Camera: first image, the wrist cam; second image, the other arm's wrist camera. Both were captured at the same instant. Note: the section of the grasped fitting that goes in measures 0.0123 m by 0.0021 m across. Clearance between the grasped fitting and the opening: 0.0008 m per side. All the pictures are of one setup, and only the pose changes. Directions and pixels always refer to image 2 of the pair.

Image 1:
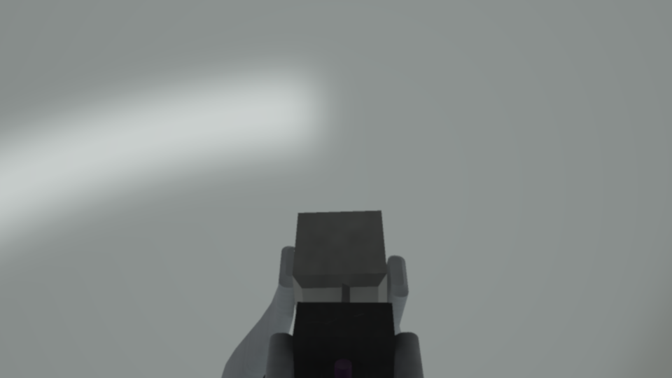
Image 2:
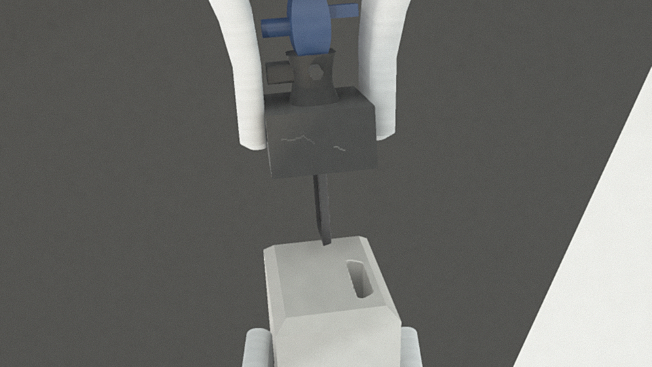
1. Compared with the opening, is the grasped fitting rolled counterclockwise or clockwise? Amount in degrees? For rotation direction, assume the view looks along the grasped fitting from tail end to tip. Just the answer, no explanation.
1.5° clockwise
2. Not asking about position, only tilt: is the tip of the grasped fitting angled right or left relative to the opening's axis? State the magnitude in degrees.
2.5° right
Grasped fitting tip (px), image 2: (324,235)
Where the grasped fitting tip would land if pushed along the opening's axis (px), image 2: (324,245)
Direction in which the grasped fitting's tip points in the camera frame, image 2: [0.07, 0.95, 0.31]
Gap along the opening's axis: 3 mm

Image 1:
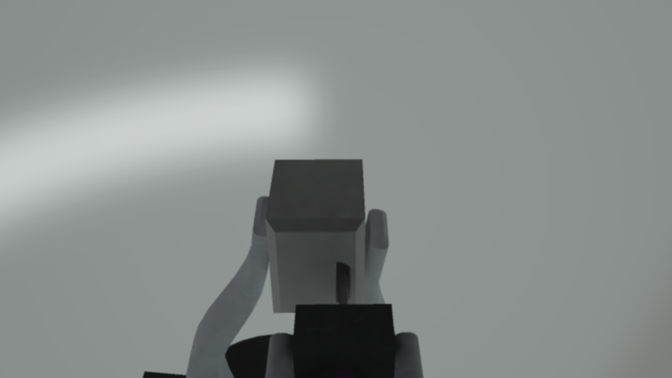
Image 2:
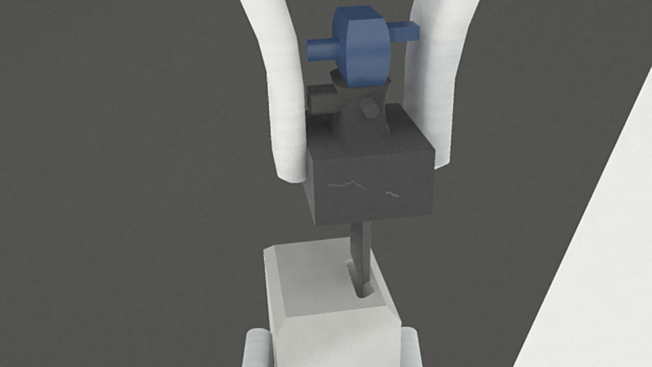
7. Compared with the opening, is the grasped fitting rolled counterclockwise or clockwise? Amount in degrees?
0.0°
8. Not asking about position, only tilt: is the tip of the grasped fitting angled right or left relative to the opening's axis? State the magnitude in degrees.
0.1° left
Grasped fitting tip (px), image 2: (360,268)
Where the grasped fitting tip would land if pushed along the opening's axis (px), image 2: (360,278)
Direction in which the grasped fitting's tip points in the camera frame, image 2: [0.03, 0.90, 0.44]
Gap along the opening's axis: 3 mm

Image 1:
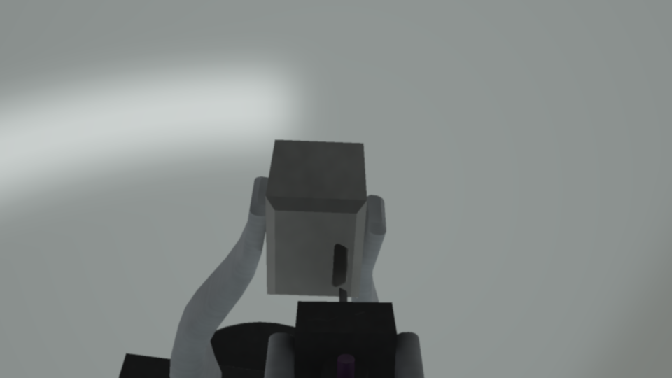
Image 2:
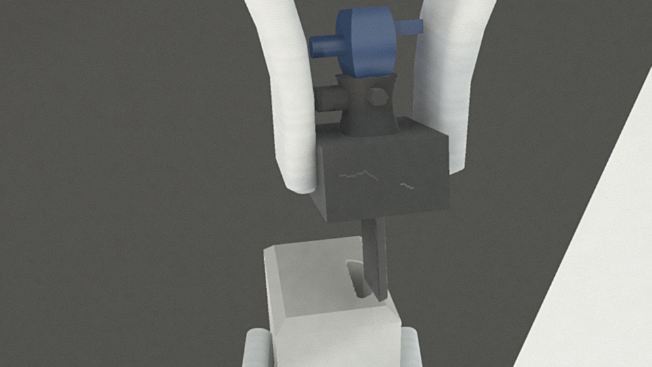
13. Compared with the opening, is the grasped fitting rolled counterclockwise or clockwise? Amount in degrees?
1.6° counterclockwise
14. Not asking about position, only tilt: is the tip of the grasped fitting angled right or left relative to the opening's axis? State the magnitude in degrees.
2.8° right
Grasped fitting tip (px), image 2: (376,289)
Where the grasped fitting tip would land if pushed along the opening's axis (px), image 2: (376,306)
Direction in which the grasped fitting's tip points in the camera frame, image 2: [0.07, 0.97, 0.24]
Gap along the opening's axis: 4 mm

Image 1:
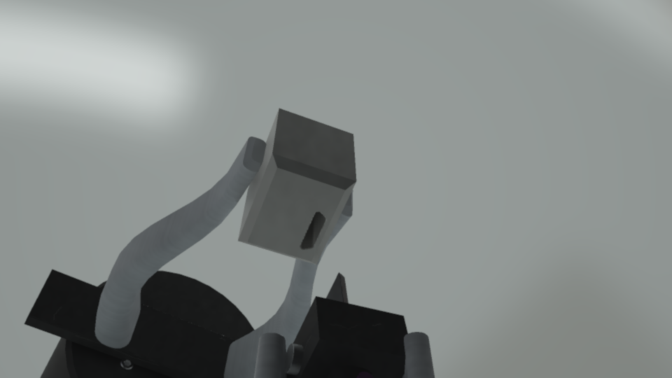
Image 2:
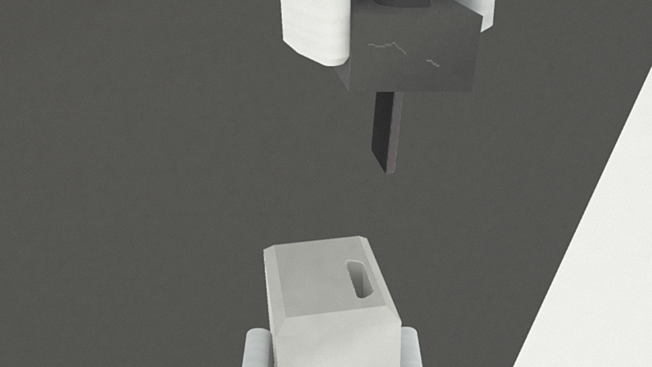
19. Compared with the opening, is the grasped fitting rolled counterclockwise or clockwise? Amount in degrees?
0.6° counterclockwise
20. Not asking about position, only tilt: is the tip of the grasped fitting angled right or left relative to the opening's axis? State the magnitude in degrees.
4.7° left
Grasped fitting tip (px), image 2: (383,161)
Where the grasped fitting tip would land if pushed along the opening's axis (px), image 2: (381,268)
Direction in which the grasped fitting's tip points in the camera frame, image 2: [-0.05, 0.90, 0.43]
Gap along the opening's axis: 25 mm

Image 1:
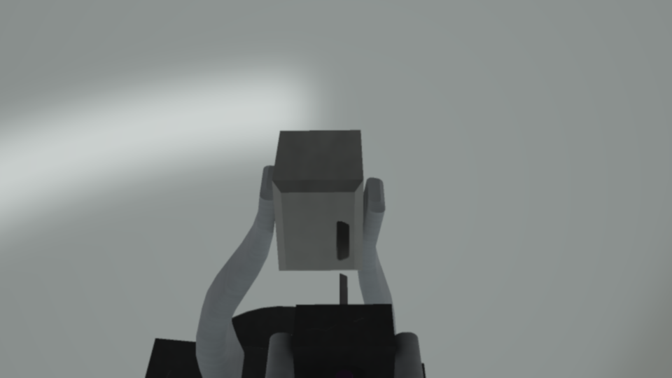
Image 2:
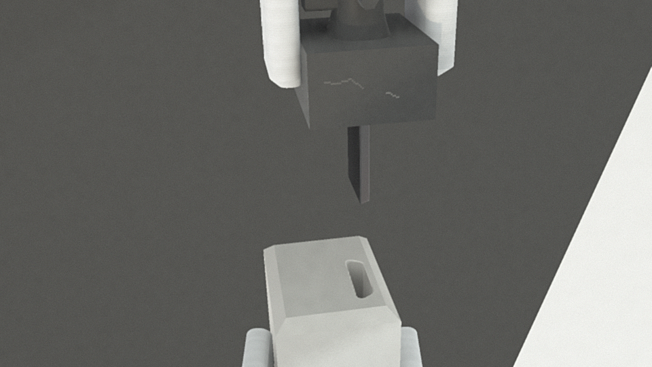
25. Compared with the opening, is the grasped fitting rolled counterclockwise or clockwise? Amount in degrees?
0.0°
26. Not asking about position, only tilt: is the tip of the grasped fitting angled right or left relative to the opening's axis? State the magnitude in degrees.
0.0°
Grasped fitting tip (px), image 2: (359,189)
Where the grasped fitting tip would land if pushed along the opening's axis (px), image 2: (359,277)
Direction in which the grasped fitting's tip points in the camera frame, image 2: [0.03, 0.89, 0.45]
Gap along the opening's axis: 21 mm

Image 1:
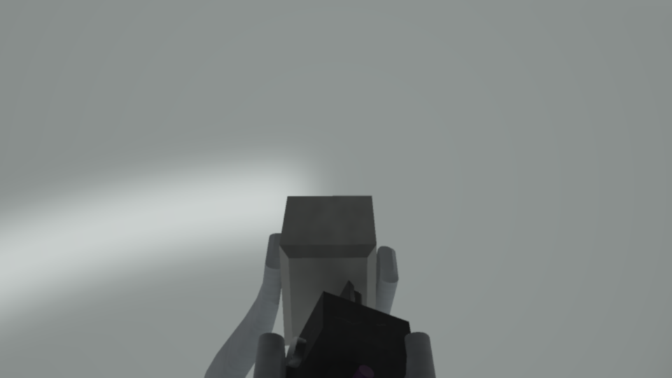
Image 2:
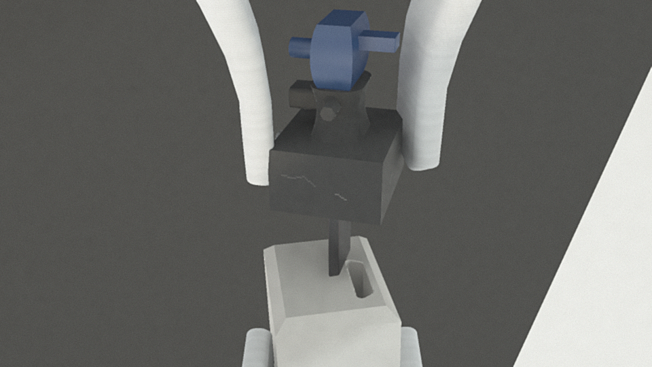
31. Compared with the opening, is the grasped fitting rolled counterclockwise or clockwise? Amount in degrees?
24.7° clockwise
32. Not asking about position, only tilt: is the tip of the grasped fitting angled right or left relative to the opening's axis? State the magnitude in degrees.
1.3° left
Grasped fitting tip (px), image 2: (340,261)
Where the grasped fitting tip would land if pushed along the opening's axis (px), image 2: (340,266)
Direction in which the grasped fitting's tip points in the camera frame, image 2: [0.01, 0.88, 0.47]
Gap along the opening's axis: 1 mm
